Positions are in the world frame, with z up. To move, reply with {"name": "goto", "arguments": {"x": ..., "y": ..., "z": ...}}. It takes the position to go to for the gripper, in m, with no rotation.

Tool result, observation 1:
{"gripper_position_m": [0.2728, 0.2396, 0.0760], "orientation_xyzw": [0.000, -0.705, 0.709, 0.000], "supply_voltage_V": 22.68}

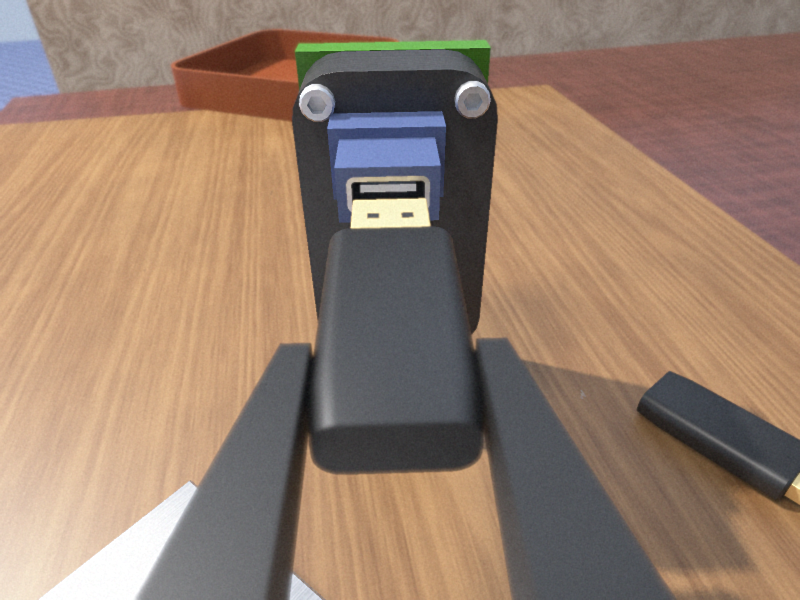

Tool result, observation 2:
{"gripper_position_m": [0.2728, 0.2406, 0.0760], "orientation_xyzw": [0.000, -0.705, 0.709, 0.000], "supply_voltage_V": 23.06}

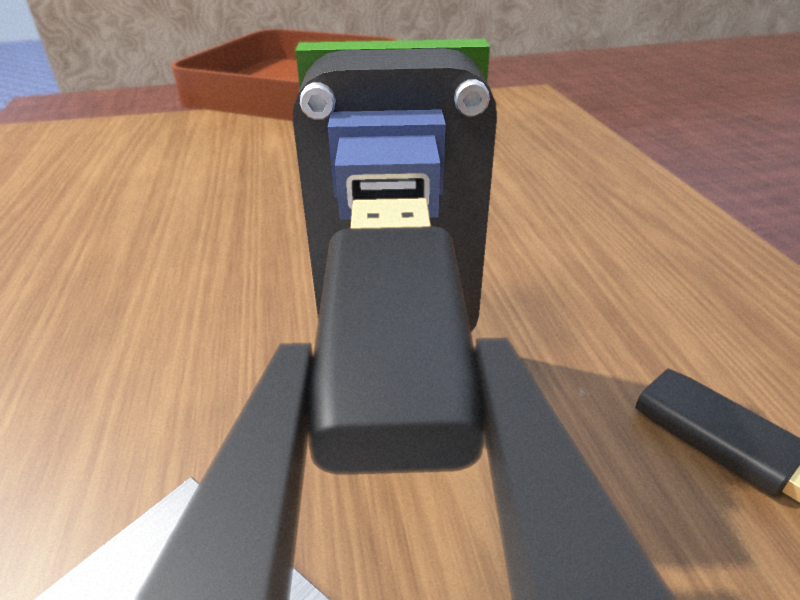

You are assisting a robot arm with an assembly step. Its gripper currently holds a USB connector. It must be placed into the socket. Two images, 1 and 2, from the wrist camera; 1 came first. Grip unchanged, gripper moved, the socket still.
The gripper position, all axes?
[0.2728, 0.2406, 0.0760]
